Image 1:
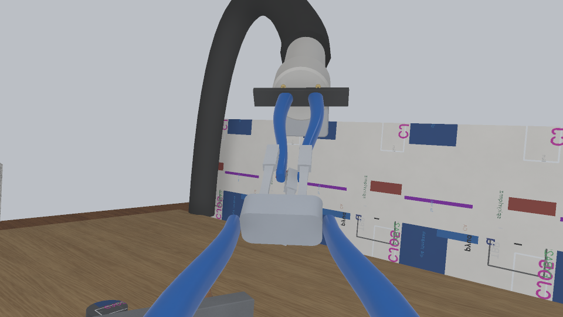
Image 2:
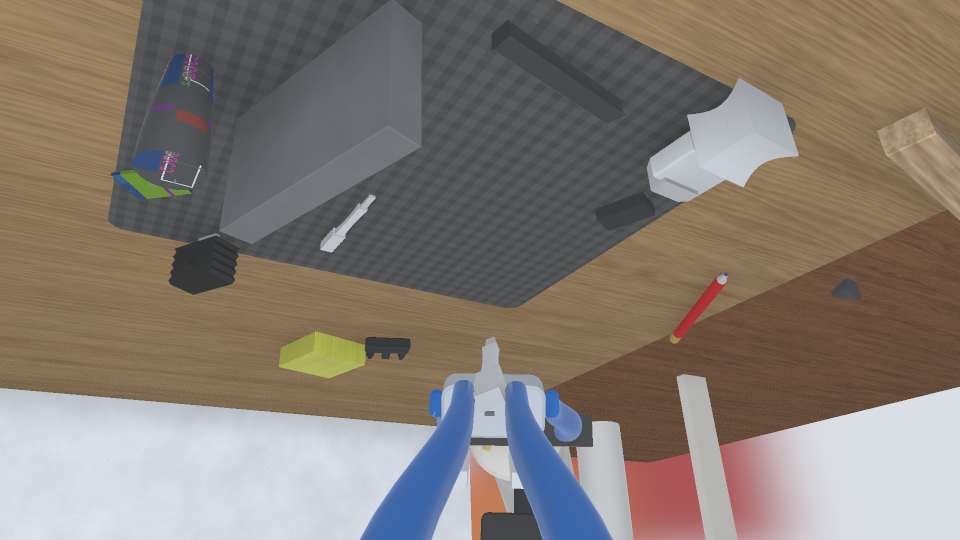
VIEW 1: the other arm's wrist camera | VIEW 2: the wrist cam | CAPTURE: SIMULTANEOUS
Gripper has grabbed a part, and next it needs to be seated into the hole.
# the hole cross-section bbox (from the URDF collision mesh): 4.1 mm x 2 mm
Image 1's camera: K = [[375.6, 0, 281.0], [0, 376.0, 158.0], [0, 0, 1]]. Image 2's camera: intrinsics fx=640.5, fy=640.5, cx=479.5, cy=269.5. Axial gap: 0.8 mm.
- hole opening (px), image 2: [489, 413]
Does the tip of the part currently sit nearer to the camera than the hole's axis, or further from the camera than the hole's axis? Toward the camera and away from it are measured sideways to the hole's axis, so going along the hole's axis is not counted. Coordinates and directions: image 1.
further
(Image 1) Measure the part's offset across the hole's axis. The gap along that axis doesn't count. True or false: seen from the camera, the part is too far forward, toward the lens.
False
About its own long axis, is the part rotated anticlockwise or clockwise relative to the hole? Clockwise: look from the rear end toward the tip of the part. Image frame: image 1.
anticlockwise
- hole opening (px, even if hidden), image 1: [281, 207]
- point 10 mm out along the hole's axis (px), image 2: [489, 422]
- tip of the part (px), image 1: [283, 244]
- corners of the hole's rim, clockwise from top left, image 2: [484, 410], [494, 411], [494, 416], [484, 415]
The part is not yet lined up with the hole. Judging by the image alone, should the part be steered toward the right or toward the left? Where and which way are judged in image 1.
Toward the left
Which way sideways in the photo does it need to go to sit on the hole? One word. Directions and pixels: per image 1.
left
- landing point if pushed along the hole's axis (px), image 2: [490, 339]
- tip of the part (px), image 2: [490, 339]
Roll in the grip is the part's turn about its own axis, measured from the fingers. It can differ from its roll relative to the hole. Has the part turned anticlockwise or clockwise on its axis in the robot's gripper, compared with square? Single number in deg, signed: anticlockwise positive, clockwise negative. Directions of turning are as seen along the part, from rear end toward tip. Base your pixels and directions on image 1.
+23
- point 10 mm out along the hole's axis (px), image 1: [282, 195]
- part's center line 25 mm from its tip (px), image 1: [287, 214]
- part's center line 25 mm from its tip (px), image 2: [490, 356]
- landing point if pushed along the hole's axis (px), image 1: [283, 245]
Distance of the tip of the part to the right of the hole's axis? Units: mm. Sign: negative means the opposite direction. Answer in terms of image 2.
+0.5
